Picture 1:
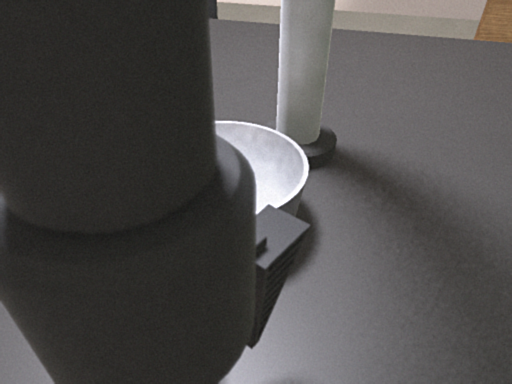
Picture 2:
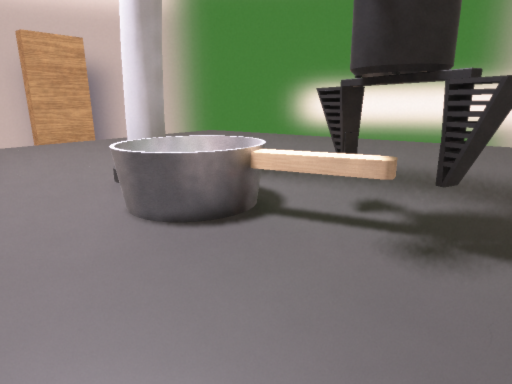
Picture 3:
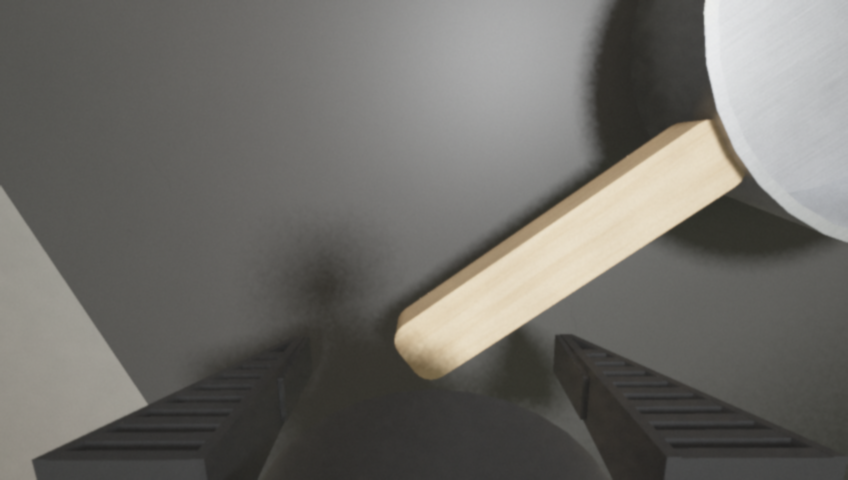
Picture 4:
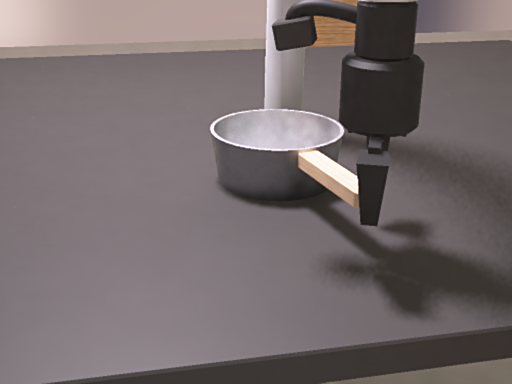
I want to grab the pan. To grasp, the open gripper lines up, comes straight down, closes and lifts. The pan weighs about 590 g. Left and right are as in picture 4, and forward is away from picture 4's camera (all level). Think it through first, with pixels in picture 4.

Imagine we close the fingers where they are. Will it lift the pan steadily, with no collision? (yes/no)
Open fingertips: (369, 222) and (374, 184)
Their height above the table: 4.3 cm
Way in: clear.
The fingers overlap it by 1.3 cm from their tips.
They meet a corner or a slope.
That's too steep for friction to hold.
Answer: no
